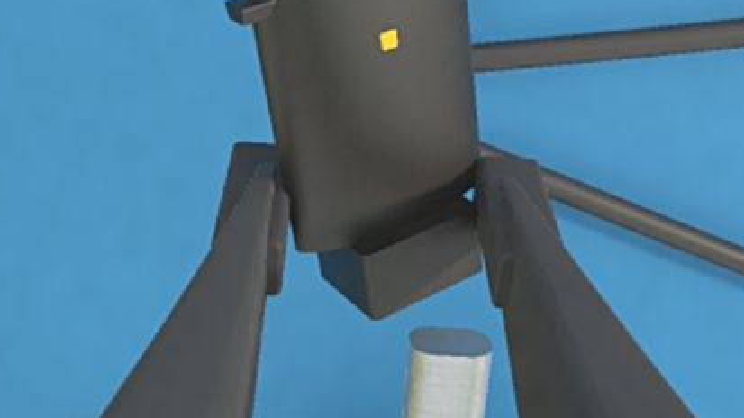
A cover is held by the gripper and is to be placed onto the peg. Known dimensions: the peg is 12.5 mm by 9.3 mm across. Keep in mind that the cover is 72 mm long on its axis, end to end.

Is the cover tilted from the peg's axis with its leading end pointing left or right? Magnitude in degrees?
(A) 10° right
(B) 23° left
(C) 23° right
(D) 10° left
A

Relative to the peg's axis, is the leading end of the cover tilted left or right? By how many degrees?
10° right

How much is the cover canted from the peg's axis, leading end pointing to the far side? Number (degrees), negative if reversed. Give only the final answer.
11

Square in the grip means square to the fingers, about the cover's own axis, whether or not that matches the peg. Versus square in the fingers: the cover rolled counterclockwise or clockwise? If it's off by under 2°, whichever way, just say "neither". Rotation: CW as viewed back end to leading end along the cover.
Counterclockwise

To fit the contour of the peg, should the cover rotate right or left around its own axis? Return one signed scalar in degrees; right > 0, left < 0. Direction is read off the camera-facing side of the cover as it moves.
-30

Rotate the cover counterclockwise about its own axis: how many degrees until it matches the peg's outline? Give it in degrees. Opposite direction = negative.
-30

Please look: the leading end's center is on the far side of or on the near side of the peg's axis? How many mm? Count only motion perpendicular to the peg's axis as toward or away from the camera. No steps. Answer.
7 mm to the near side

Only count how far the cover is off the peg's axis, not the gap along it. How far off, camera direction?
7 mm too close to the camera.

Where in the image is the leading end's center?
(400, 273)

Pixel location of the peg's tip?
(450, 341)

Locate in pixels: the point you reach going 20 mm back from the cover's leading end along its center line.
(383, 147)

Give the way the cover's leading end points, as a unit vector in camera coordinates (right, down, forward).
[0.14, 0.87, 0.48]

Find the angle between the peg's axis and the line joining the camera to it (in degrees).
63

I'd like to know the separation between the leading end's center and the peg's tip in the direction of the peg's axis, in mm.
13

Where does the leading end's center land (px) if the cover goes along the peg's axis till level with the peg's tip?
(393, 357)
